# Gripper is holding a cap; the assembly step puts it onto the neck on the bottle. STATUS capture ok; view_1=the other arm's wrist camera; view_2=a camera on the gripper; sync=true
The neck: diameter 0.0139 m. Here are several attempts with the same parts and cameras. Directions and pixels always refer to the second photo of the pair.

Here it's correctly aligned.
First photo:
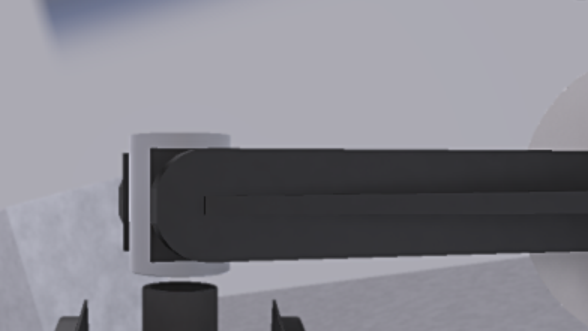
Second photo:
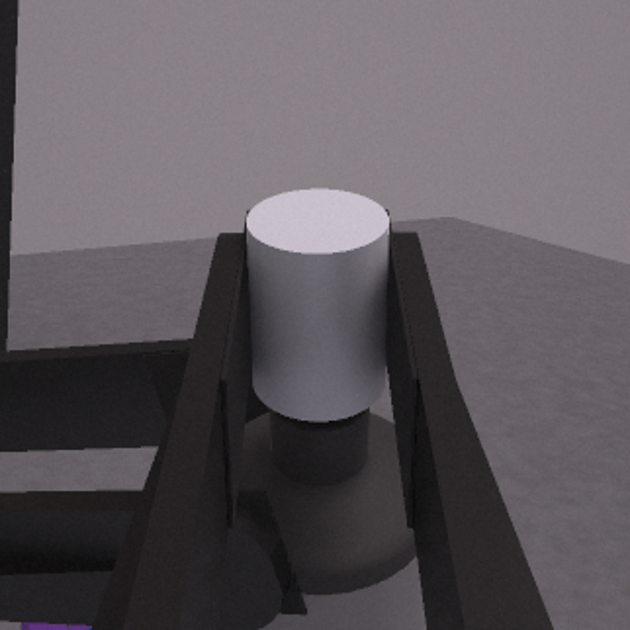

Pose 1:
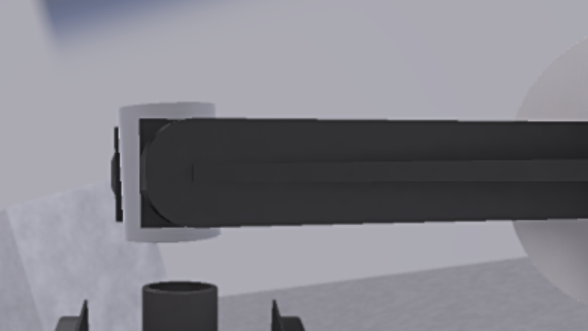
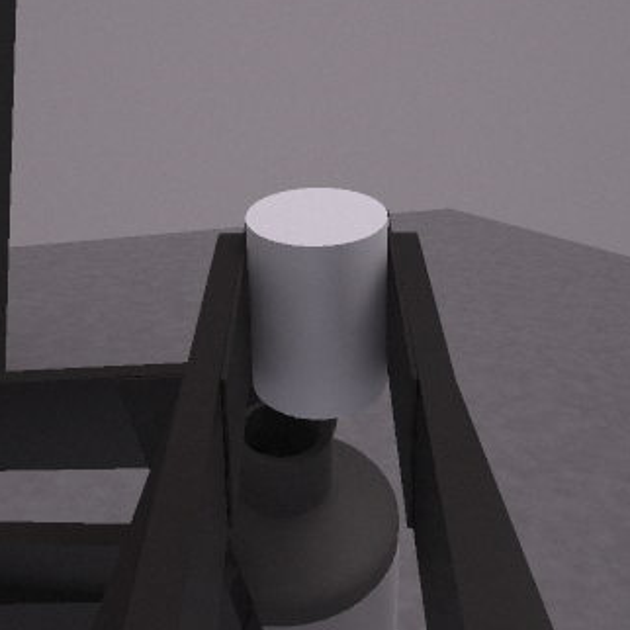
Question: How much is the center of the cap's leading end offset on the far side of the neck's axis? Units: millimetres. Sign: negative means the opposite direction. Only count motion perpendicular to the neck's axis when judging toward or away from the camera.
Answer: 0

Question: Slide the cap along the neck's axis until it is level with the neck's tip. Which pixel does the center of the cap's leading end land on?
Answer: (320, 429)
